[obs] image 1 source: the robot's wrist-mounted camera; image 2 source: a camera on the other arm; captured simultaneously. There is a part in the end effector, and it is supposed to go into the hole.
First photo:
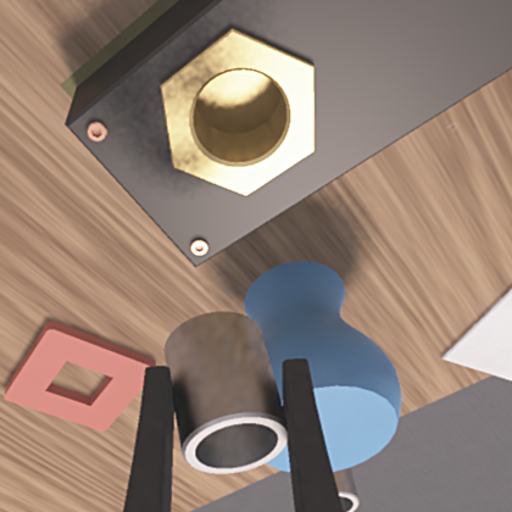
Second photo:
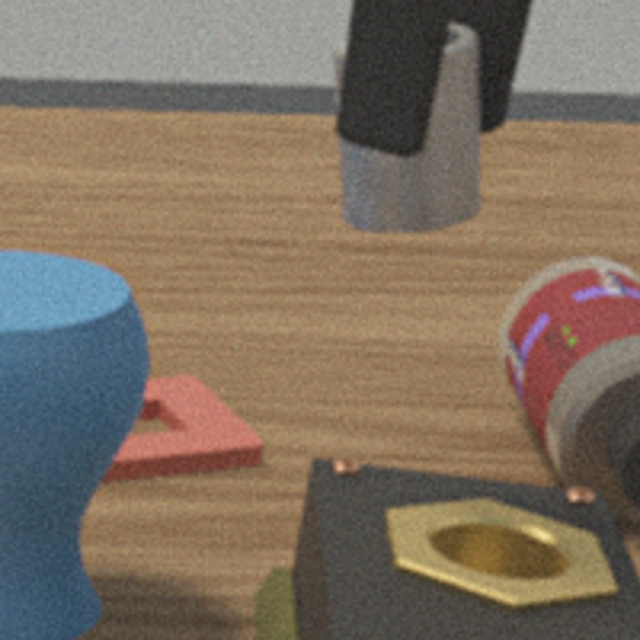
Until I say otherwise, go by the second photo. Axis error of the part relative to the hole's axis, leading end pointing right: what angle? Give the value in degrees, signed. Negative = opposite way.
12
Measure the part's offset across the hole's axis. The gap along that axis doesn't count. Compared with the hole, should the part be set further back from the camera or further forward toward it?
Further forward
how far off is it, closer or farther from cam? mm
farther, 19.2 mm
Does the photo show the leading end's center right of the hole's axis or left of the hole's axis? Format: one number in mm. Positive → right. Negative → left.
-24.0
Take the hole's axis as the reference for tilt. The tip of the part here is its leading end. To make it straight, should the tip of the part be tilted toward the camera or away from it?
The tip should be tilted 4° toward the camera.
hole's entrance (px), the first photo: (240, 120)
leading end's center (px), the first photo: (213, 345)
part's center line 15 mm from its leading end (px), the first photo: (226, 401)
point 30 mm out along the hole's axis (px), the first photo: (246, 185)
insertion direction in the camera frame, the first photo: [0.02, -0.70, 0.72]
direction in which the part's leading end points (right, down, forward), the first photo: [-0.15, -0.79, 0.59]
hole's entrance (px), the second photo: (500, 547)
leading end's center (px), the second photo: (411, 211)
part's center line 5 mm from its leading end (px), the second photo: (410, 179)
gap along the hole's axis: 43.7 mm
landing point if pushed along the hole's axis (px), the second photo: (361, 474)
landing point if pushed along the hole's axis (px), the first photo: (211, 233)
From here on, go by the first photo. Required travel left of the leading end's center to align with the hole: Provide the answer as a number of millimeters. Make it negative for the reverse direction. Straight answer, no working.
-8.4
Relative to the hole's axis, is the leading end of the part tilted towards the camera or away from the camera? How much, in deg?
10° towards
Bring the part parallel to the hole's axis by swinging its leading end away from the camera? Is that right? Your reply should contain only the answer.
yes
